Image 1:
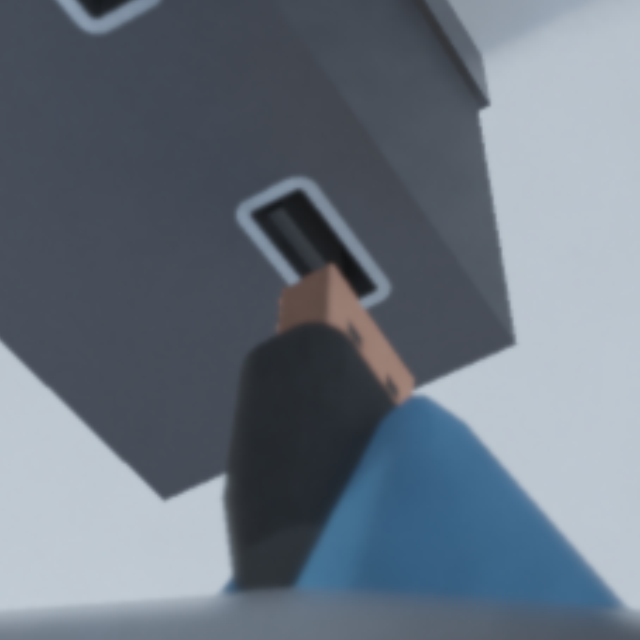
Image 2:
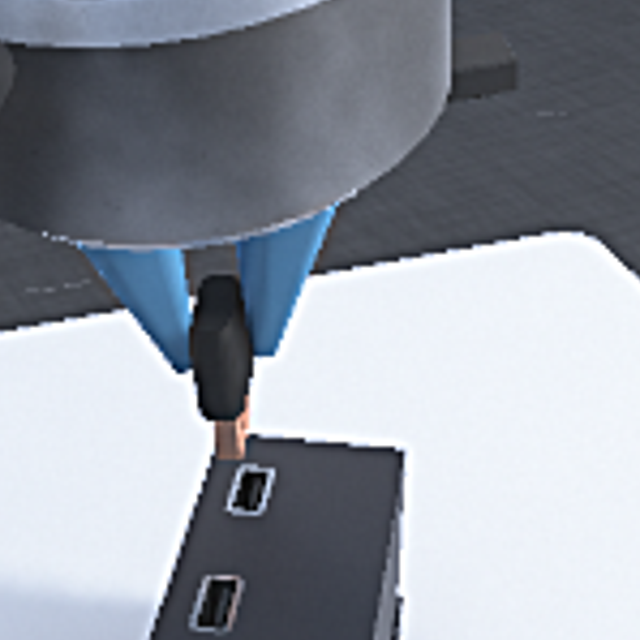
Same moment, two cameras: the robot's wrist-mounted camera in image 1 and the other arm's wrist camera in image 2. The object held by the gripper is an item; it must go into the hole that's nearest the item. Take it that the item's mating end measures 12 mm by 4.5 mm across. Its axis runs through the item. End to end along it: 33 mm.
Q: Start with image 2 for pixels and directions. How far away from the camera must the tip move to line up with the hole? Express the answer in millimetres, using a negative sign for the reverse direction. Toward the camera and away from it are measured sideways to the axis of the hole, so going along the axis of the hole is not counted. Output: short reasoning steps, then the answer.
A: Image 2: tip at (234, 436), hole at (250, 490)
Image 1: tip at (348, 334), hole at (315, 252)
Let g be the gap along the axis, d the offset away from image 2's camera, and s the offset to the right in image 2
s ≈ -2.8 mm
In image 2 it looks 10.0 mm out along the axis: 0.79 g + 0.61 d = 10.0
In image 1 it looks 2.4 mm across the axis (right is positive): 0.67 d - 0.74 s = 2.4
Solving: g = 12.3 mm, d = 0.5 mm
Answer: -0.5
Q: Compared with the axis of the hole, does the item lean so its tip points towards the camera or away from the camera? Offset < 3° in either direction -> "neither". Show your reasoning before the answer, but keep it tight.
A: Tip at (234, 436)
30 mm back along its center line: (216, 314)
If it were straight, that would be at (231, 297)
The difference has a component of 14.0 px towards the camera
At about 2.97 px/mm, that's 14.0 / 2.97 = 4.7 mm
Its rear end leans asin(4.7 / 30) = 9° that way, so its tip points away from the camera
Answer: away
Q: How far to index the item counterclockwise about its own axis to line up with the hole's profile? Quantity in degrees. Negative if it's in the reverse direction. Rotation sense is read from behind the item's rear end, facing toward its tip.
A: -1
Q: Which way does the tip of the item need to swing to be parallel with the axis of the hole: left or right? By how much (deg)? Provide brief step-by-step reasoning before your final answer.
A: Tip at (234, 436)
30 mm back along its center line: (216, 314)
If it were straight, that would be at (231, 297)
The difference has a component of 14.9 px left
At about 5.75 px/mm, that's 14.9 / 5.75 = 2.6 mm
Its rear end leans asin(2.6 / 30) = 5° that way, so its tip points right
Answer: left, 5°
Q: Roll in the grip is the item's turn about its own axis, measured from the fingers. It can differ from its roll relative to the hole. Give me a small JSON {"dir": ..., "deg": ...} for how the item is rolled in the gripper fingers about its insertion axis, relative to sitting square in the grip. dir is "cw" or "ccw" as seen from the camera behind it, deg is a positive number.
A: {"dir": "cw", "deg": 19}
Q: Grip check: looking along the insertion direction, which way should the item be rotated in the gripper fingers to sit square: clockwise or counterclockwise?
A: Counterclockwise
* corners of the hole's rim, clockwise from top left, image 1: (246, 212), (301, 185), (380, 289), (328, 314)
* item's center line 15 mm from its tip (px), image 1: (344, 447)
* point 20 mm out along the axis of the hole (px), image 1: (317, 420)
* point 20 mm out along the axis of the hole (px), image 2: (249, 403)
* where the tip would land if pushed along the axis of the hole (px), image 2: (235, 488)
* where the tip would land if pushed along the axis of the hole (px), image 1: (344, 237)
